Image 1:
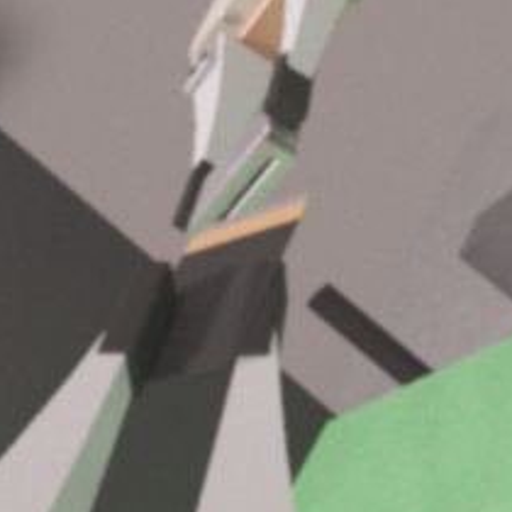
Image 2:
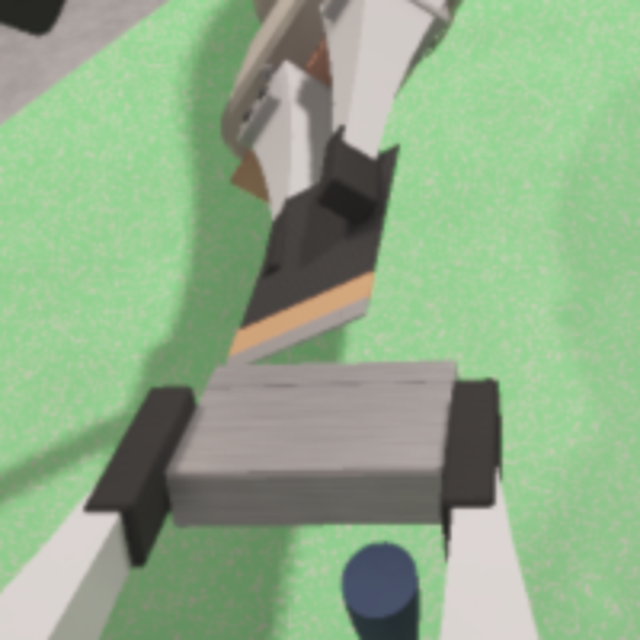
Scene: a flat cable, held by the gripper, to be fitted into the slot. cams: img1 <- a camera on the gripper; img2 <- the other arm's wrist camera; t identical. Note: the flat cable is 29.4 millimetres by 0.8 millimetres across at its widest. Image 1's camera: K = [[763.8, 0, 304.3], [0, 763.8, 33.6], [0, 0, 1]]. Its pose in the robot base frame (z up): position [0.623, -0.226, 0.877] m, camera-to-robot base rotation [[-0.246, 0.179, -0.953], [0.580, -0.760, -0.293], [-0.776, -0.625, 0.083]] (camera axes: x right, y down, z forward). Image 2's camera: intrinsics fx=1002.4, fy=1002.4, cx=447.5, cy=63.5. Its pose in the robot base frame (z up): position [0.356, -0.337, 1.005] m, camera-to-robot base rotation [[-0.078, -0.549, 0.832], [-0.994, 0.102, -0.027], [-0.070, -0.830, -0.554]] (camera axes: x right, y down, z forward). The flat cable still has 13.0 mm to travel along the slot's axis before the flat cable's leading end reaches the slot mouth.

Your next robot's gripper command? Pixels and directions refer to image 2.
Swing the flat cable's back end 3° right and 10° away from the camera, pivoting on its tip. Turn it 26° counterclockwise, as seen from its back end. Move the flat cable 8.9 mm right and 4.6 mm towards the camera. Then slide it straight in.

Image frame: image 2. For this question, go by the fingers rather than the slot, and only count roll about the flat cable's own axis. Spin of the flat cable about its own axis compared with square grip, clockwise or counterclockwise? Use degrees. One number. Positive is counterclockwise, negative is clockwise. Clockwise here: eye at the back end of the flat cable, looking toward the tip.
24

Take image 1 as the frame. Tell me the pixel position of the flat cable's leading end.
[255, 211]

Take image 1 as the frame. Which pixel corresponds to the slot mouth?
[238, 200]

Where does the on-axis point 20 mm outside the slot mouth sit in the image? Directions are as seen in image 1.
[222, 258]

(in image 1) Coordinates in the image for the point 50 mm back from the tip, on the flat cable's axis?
[157, 380]

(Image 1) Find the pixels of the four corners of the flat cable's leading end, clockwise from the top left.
[202, 226], [309, 191], [311, 194], [204, 229]

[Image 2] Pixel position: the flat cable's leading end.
[292, 345]

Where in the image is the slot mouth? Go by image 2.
[337, 387]

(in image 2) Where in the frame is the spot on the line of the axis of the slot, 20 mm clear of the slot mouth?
[357, 316]

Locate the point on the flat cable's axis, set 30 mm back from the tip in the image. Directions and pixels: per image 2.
[324, 232]

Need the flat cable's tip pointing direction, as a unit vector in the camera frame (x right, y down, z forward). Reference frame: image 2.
[-0.07, 0.48, -0.87]

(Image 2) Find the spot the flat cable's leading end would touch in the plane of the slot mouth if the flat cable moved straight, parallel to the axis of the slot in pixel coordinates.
[274, 394]

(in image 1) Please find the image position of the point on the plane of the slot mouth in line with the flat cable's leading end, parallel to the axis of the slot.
[263, 175]
